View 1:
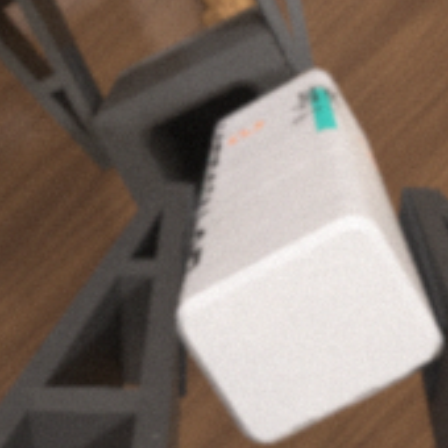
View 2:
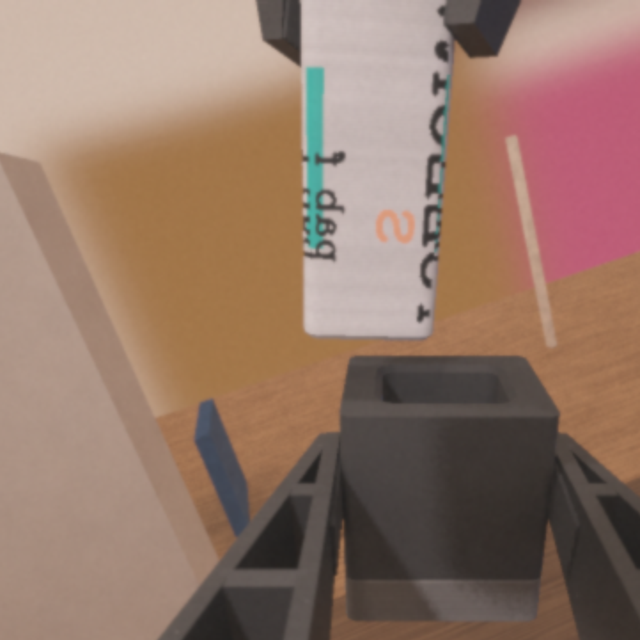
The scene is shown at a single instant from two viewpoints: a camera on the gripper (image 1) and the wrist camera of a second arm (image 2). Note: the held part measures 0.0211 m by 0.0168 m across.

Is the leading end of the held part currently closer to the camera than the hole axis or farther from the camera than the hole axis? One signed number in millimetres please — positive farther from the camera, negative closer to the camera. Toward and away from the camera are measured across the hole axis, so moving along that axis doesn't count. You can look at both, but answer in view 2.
+1
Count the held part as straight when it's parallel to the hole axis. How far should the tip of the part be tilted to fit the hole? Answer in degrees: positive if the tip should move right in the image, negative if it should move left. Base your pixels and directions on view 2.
+3°
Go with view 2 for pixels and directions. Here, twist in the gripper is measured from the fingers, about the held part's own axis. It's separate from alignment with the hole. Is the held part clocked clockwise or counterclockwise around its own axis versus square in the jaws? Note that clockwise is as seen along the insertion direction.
Counterclockwise
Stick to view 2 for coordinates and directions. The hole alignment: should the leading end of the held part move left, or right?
Right
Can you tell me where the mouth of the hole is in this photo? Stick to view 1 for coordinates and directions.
(216, 151)
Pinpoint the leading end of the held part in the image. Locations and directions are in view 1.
(291, 138)
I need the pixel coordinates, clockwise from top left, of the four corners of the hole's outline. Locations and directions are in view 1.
(139, 135), (250, 80), (293, 166), (184, 218)
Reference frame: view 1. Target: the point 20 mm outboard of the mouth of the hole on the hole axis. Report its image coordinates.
(216, 186)
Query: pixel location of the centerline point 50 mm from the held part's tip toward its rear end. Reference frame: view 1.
(301, 253)
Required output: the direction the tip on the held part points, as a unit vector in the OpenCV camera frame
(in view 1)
[0.05, -0.25, 0.97]
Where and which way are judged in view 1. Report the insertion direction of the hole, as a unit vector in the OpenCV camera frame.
[0.00, -0.25, 0.97]
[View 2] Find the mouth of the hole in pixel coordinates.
(443, 382)
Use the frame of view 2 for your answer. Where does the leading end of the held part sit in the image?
(367, 326)
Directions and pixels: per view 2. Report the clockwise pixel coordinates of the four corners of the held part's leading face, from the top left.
(313, 312), (418, 315), (428, 340), (309, 338)
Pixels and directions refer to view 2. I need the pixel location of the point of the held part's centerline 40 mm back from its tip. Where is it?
(376, 62)
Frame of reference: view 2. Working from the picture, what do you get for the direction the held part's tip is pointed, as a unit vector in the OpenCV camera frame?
[-0.04, 0.91, 0.41]
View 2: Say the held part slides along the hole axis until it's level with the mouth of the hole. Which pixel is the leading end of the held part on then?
(368, 380)
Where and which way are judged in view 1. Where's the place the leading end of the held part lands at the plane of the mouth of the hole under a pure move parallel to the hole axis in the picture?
(287, 123)
